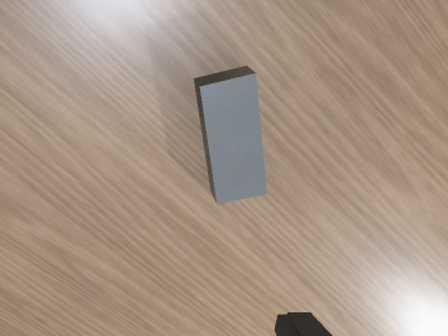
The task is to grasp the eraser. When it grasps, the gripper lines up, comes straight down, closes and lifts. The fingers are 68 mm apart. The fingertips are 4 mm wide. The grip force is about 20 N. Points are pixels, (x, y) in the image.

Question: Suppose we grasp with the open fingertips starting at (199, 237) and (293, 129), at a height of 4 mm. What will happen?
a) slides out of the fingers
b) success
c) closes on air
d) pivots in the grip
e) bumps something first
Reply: a
